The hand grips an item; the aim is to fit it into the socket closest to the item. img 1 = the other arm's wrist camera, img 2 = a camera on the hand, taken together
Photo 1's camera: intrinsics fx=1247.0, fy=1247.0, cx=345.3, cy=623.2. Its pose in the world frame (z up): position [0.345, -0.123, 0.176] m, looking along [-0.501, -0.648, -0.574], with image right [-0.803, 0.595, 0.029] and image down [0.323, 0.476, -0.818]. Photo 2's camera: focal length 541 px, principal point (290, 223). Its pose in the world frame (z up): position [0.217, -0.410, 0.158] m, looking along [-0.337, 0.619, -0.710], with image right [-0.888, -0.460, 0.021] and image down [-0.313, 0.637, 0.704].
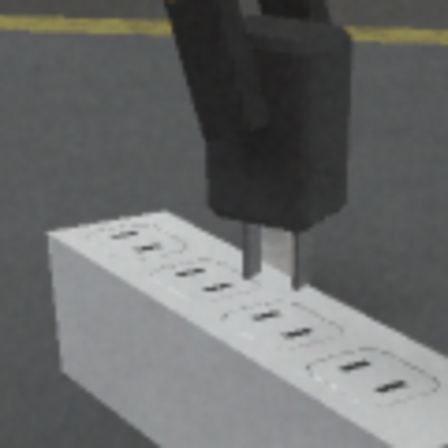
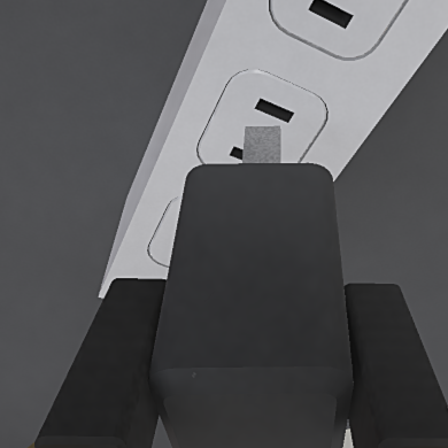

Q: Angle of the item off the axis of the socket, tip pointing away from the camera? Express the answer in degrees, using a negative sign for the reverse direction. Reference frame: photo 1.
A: 1

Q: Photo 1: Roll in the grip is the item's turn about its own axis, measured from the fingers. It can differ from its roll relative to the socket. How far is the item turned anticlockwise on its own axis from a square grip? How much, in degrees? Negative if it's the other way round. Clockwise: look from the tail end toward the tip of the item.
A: 4

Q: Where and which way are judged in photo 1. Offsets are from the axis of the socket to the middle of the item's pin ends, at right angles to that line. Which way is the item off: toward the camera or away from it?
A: Away from the camera, 1.7 mm.

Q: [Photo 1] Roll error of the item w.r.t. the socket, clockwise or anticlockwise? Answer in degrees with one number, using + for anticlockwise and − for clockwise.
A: 27

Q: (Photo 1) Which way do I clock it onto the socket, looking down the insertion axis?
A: Clockwise

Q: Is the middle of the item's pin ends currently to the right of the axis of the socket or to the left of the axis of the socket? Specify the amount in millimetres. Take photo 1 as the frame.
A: Left, 1.1 mm
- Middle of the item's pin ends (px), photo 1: (276, 281)
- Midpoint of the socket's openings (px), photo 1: (281, 324)
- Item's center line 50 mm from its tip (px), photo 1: (278, 44)
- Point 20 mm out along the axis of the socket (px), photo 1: (281, 238)
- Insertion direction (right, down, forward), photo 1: [-0.03, 0.82, 0.57]
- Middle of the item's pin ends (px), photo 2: (264, 156)
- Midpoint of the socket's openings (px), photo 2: (260, 134)
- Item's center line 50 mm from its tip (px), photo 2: (255, 410)
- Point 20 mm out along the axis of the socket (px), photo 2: (258, 201)
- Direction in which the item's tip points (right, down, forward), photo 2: [-0.01, -0.72, 0.70]
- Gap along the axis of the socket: 9.4 mm
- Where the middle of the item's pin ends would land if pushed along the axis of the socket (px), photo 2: (264, 127)
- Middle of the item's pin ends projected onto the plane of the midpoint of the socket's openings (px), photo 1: (276, 321)

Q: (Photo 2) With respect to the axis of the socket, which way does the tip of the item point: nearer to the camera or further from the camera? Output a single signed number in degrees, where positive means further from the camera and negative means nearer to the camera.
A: -1
